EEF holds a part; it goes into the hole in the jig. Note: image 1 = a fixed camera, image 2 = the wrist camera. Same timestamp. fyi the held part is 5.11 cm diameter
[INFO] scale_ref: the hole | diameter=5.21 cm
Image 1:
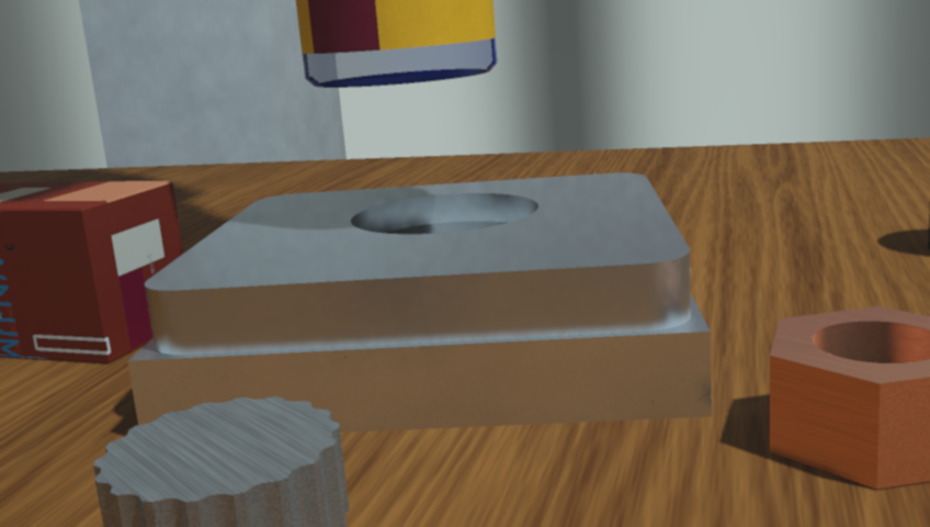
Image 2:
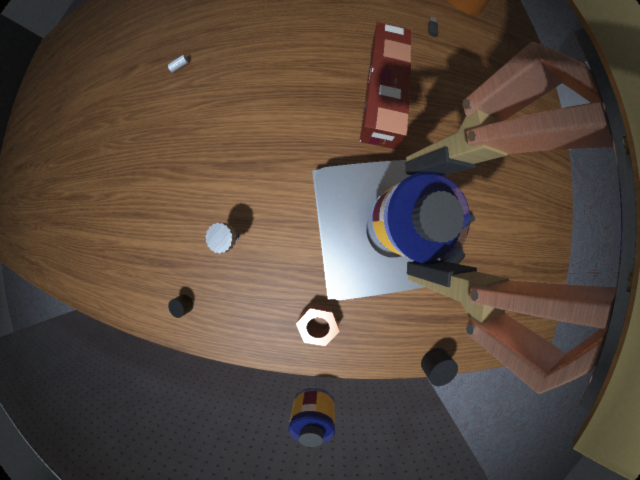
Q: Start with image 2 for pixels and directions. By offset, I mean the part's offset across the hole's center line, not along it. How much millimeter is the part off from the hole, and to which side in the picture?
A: 3.0 mm to the left
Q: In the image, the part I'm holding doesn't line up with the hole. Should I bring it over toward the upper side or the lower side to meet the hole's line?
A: lower
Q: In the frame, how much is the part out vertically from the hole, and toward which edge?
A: 7.7 mm, toward the top edge
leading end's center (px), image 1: (402, 77)
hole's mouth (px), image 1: (444, 211)
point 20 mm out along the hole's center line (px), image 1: (438, 140)
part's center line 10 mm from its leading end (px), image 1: (398, 39)
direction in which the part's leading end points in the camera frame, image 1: [0.08, 0.96, 0.25]
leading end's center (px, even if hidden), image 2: (403, 219)
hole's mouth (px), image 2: (394, 229)
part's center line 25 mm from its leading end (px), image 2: (413, 218)
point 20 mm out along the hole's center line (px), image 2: (400, 229)
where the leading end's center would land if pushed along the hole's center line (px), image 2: (391, 220)
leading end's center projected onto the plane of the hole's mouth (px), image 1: (415, 215)
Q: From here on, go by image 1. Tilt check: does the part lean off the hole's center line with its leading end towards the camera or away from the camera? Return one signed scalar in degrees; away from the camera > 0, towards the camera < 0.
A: 0
